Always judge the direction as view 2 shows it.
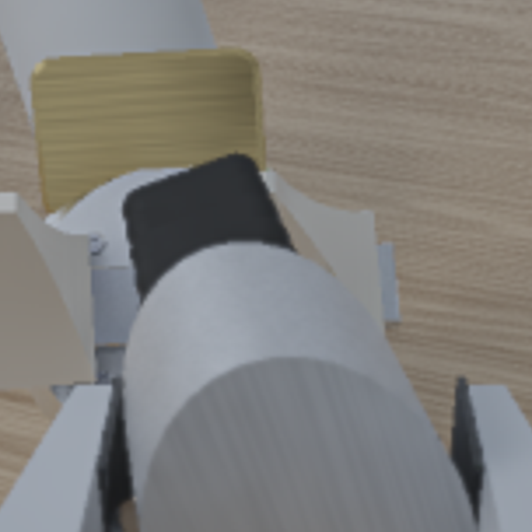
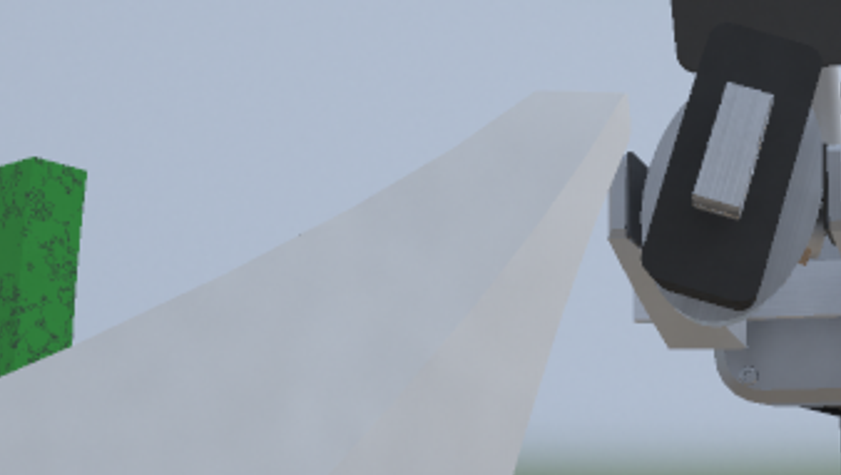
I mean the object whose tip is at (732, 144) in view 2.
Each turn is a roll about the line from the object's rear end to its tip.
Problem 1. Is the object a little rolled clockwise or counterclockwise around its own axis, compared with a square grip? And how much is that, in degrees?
17° clockwise
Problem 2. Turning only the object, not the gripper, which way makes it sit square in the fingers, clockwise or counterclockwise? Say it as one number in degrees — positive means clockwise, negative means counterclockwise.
-17
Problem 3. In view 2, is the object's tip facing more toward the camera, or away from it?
toward
